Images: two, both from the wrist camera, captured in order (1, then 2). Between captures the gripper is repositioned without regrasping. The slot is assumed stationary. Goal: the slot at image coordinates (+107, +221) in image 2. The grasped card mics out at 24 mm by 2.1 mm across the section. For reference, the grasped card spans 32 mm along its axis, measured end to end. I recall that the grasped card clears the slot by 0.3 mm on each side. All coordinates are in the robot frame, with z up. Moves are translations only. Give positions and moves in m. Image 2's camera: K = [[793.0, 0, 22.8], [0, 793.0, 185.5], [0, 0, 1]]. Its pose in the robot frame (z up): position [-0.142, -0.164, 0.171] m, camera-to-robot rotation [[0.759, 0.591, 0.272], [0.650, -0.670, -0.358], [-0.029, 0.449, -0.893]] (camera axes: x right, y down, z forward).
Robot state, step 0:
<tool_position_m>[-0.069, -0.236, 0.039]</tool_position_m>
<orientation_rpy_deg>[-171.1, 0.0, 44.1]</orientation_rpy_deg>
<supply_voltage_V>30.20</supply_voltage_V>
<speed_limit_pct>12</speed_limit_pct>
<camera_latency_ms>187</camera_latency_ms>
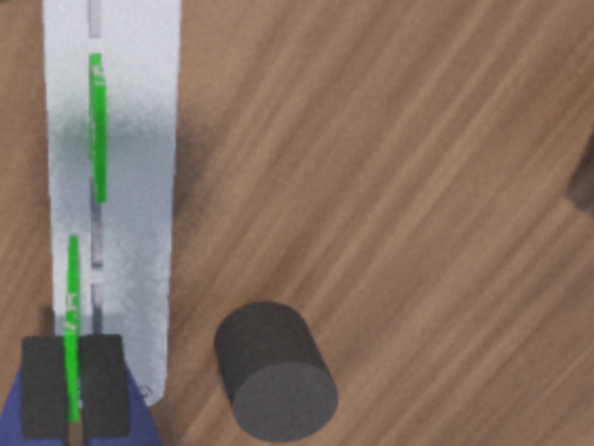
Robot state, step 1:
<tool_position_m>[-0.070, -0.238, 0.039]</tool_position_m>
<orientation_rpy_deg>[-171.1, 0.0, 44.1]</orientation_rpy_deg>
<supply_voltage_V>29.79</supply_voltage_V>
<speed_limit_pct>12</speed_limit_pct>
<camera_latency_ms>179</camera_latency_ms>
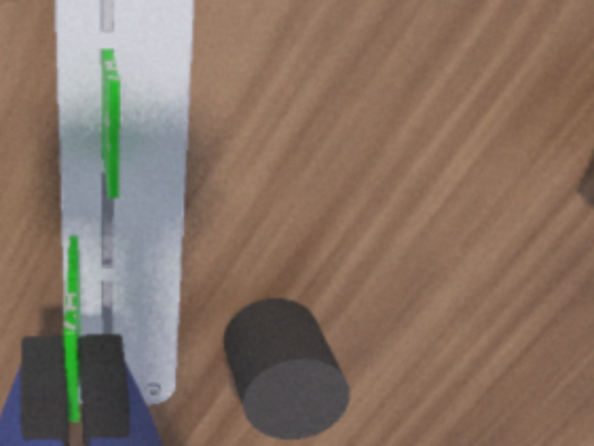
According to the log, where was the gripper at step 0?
[-0.069, -0.236, 0.039]

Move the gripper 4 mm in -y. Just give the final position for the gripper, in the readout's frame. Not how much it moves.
[-0.070, -0.242, 0.039]

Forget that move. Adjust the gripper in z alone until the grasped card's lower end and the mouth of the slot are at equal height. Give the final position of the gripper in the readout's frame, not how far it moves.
[-0.070, -0.238, 0.037]
